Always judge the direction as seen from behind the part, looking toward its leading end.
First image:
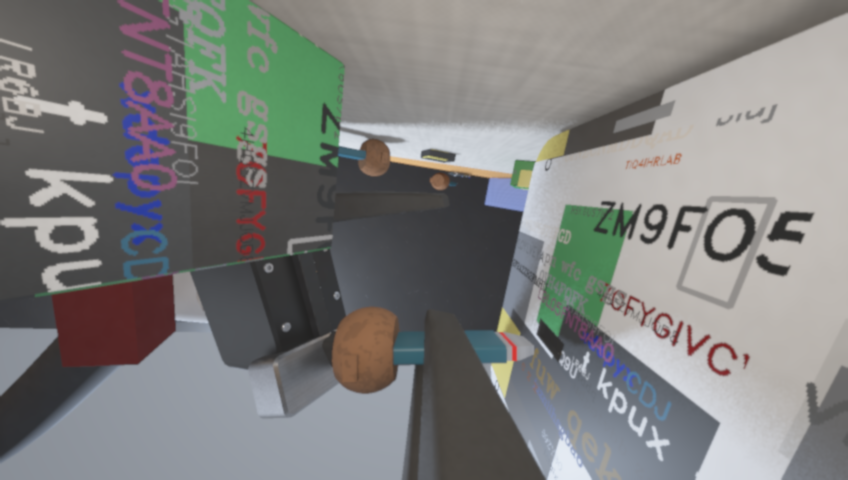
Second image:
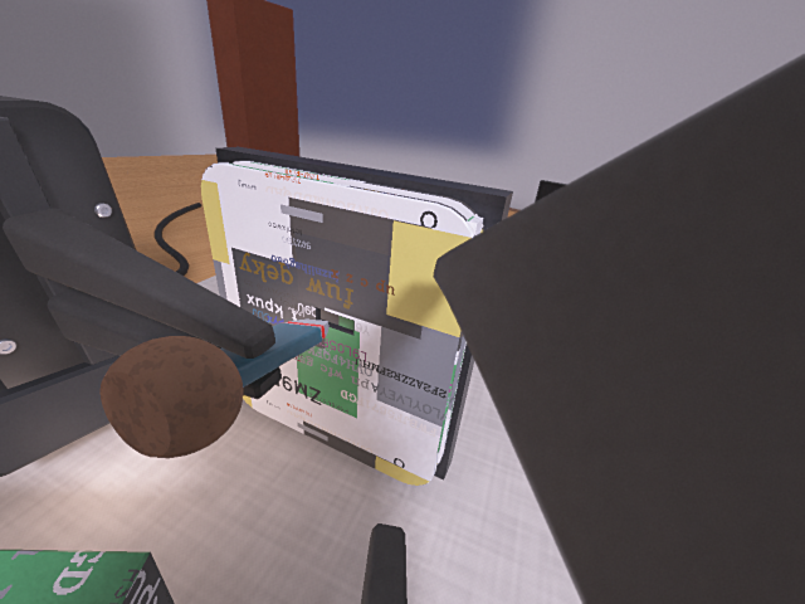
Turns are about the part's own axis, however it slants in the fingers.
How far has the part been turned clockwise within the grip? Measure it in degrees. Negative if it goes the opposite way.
-12
